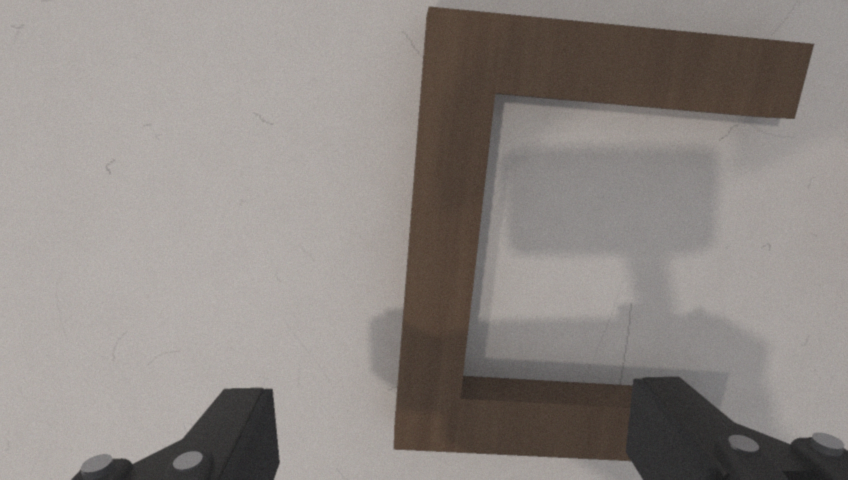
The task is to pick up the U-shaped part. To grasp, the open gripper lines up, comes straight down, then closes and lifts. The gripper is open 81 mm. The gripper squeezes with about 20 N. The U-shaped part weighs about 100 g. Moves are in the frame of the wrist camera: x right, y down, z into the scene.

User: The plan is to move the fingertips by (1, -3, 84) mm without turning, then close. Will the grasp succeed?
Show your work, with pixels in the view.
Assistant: Open fingertips: (339, 341) and (546, 336)
Their height above the table: 15 mm
Way in: clear.
The fingers overlap it by 4 mm from their tips.
Width at the pads: 25 mm
Once gripped, the pads press on it head-on.
Weight: about 100 g
Center of mass: (535, 255), 50 mm horizontally from the middle of where it's gripped
The pads can hold that.
Answer: Yes.

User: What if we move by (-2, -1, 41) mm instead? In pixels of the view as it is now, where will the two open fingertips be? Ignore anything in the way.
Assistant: (308, 375) and (570, 368)
